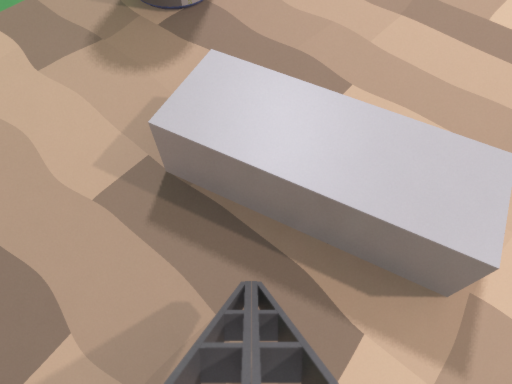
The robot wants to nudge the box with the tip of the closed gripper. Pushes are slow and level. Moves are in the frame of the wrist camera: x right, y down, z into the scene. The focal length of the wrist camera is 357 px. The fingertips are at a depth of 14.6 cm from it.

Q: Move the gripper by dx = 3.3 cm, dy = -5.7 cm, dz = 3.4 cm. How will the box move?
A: It slides along with almost no turn.

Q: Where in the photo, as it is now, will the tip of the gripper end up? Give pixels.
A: [318, 159]

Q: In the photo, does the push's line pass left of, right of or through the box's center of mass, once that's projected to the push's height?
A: Through it

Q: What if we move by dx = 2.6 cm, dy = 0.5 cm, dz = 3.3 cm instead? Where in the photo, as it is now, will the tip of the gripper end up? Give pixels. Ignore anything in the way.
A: [302, 283]

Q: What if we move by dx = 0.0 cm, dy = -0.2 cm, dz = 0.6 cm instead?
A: [251, 283]
